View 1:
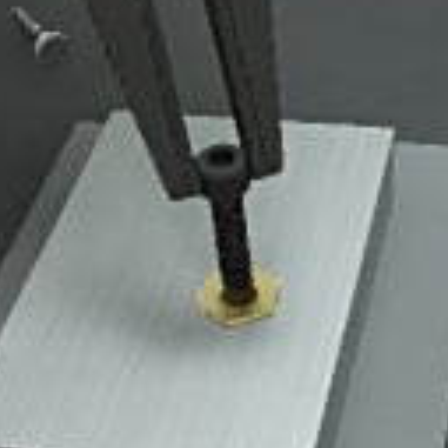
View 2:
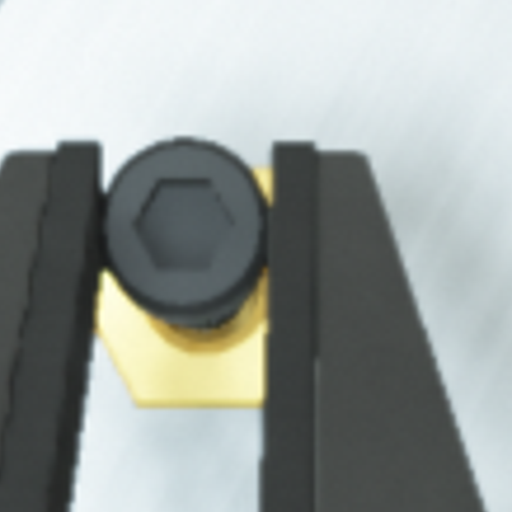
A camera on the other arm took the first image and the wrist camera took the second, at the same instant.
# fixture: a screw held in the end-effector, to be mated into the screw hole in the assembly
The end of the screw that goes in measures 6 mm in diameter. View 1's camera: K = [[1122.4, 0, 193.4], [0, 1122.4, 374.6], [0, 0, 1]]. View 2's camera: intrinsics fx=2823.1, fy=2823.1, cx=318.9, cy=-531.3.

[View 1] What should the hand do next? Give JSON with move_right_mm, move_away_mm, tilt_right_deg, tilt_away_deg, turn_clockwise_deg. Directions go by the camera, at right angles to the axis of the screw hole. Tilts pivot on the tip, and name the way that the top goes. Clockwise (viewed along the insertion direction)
{"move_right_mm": 0.0, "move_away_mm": -0.1, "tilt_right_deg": 0, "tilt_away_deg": 0, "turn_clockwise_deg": 0}
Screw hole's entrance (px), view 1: (238, 291)
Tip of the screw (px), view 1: (237, 281)
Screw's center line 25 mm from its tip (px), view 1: (223, 176)
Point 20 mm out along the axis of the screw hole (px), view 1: (227, 209)
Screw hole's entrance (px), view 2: (205, 284)
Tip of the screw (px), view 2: (204, 282)
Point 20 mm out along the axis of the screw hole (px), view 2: (192, 246)
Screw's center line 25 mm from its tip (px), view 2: (186, 233)
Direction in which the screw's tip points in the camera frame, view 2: [0.00, 0.37, 0.93]
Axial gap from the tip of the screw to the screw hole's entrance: 2.3 mm
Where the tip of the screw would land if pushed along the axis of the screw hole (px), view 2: (205, 285)
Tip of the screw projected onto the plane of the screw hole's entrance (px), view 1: (238, 290)
